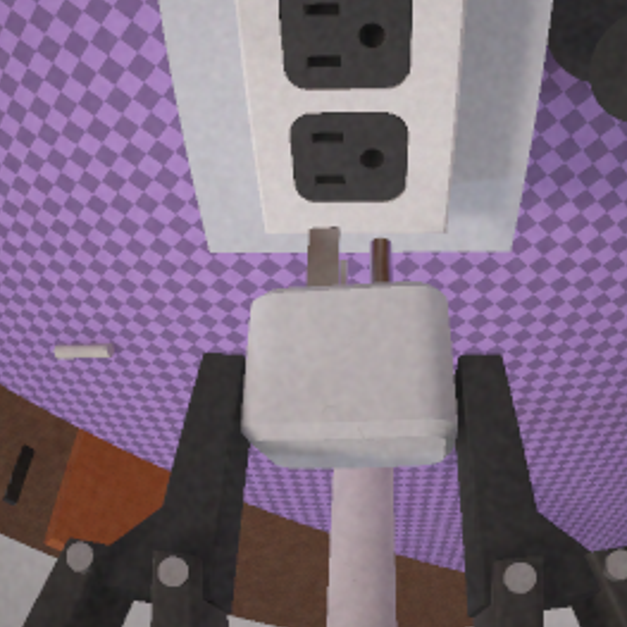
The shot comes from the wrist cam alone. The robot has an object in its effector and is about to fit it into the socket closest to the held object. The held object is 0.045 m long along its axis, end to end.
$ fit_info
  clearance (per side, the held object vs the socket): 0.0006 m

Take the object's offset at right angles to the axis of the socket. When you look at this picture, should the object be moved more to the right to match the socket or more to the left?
left

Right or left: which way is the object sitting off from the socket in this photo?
right

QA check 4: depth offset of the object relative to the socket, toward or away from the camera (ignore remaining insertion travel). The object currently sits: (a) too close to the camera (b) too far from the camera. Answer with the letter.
b

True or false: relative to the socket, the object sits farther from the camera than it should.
True

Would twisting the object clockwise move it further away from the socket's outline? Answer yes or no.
No

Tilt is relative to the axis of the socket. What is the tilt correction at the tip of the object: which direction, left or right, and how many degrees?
Right, 2°

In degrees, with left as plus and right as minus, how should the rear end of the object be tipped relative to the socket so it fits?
+2°

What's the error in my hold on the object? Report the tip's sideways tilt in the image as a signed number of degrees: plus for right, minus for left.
-2°

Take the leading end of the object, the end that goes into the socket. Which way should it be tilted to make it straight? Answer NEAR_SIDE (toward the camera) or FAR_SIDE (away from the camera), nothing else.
FAR_SIDE

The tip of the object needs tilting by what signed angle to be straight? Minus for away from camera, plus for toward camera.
-16°

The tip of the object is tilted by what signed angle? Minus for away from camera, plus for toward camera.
+16°
